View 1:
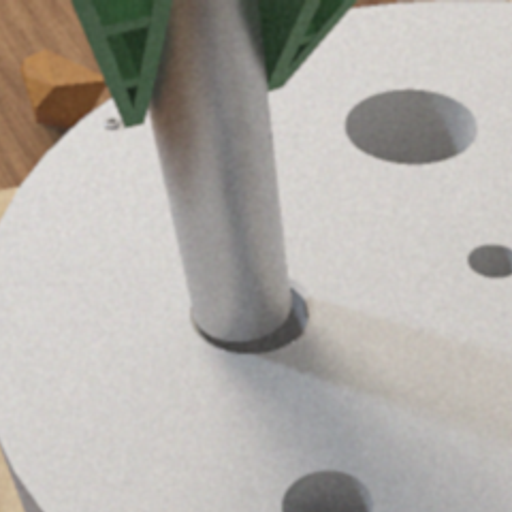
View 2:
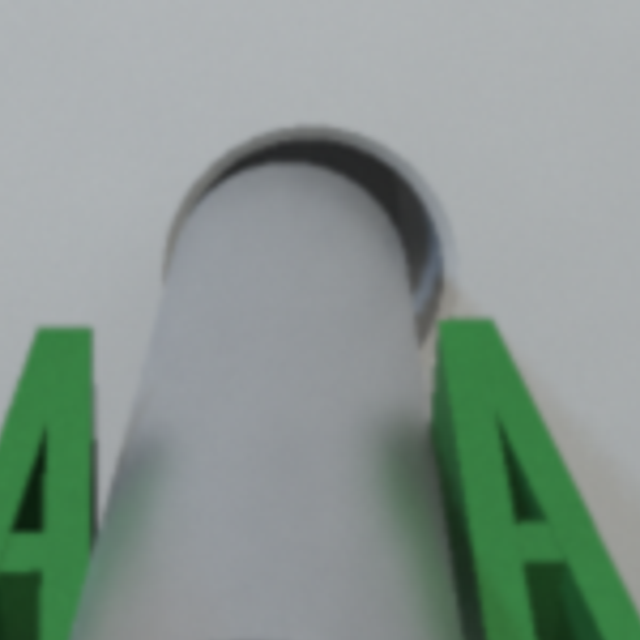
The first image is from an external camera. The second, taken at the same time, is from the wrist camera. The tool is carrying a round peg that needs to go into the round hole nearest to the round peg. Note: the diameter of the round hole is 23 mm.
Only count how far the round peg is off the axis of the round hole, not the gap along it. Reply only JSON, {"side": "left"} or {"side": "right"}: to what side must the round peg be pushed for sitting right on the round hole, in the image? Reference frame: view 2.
{"side": "right"}
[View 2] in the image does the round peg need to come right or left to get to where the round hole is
right
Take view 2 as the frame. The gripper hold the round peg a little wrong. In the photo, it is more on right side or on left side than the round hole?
Left side
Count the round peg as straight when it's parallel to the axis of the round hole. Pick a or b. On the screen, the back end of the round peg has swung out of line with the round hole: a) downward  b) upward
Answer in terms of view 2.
a
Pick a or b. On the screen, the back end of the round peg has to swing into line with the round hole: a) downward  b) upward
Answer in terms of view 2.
b
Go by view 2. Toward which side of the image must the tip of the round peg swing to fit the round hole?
Left
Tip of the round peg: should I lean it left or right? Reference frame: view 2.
Left.
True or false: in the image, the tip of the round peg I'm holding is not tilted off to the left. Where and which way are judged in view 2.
True
